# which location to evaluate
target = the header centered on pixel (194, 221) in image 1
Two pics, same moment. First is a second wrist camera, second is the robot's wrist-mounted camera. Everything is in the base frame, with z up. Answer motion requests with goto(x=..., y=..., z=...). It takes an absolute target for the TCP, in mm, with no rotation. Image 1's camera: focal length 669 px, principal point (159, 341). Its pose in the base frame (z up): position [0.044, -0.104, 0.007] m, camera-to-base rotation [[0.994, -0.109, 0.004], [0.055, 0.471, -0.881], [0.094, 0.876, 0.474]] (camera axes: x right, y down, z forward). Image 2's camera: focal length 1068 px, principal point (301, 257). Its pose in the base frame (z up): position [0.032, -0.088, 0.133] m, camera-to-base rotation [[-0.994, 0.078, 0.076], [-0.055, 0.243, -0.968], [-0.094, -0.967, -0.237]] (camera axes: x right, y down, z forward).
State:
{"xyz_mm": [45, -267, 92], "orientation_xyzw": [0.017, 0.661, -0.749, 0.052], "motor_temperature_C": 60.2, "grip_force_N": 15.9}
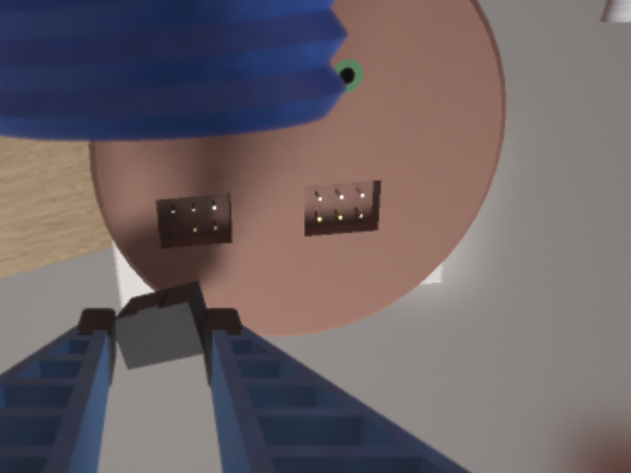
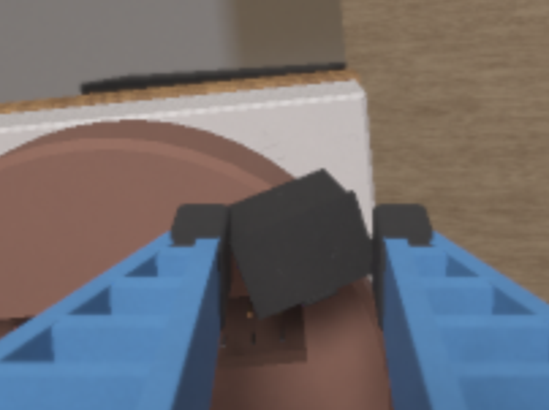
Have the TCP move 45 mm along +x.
goto(x=90, y=-267, z=92)
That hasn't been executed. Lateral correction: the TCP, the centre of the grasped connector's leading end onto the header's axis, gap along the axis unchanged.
goto(x=54, y=-266, z=69)
